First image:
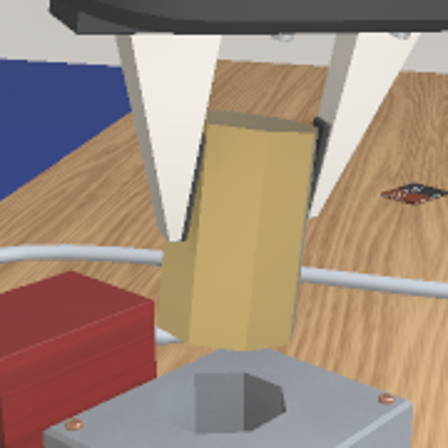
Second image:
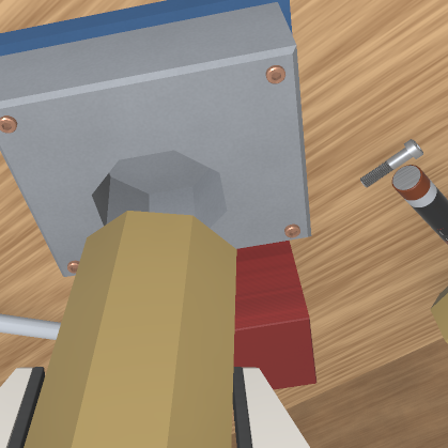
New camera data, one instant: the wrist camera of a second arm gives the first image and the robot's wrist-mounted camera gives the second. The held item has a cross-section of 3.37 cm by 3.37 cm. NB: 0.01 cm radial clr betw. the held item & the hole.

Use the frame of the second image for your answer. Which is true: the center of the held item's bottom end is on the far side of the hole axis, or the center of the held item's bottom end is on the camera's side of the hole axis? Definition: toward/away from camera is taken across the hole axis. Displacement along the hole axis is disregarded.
camera's side

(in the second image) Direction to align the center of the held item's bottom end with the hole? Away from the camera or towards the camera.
away

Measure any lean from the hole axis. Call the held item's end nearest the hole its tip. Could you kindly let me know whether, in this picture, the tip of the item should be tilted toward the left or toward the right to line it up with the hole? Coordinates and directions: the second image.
The tip should be tilted toward the left.

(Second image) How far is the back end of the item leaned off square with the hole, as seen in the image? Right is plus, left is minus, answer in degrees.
-8°

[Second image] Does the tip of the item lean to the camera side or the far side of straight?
It leans to the camera side, by 2°.

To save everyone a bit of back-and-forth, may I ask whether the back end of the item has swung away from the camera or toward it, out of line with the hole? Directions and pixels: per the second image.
Away
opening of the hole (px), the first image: (221, 401)
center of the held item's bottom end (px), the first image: (227, 327)
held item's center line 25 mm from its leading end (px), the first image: (236, 233)
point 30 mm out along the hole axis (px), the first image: (220, 298)
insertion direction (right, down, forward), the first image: [-0.05, 0.92, 0.38]
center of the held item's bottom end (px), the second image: (161, 263)
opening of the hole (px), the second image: (160, 203)
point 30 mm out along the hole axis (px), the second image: (162, 297)
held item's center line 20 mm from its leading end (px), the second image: (149, 342)
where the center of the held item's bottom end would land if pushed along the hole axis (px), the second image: (160, 194)
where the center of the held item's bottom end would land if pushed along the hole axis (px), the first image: (228, 405)
